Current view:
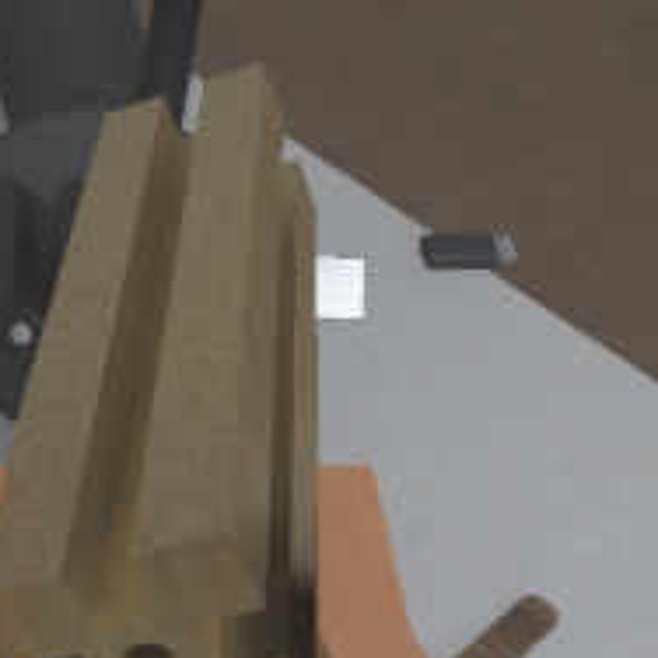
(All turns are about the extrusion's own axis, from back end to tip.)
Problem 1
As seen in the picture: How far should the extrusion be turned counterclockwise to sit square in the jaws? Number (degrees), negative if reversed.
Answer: -18

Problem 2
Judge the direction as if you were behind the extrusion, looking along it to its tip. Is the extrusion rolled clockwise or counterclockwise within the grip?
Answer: Counterclockwise

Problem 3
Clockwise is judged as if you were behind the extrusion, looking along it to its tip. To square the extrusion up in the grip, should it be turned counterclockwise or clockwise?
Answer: Clockwise

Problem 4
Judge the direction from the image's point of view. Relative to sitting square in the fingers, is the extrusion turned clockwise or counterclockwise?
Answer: Counterclockwise
